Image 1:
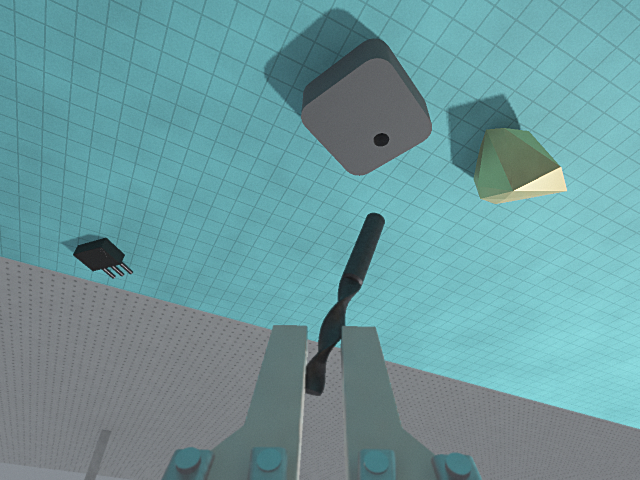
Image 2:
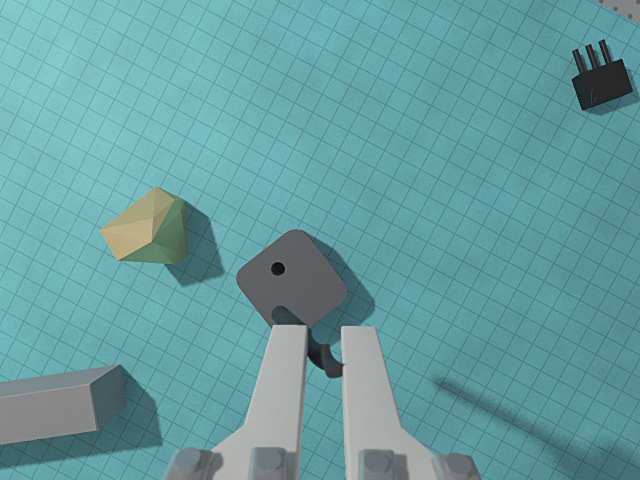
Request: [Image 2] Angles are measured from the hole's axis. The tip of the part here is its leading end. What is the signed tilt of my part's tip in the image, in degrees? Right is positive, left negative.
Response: -19°

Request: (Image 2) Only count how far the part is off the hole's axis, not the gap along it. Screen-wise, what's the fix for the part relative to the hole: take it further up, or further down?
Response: Take it further up on the screen.

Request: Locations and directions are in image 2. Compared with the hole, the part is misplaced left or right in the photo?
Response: Right

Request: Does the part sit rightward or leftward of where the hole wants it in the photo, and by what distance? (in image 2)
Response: Rightward, 8.1 mm
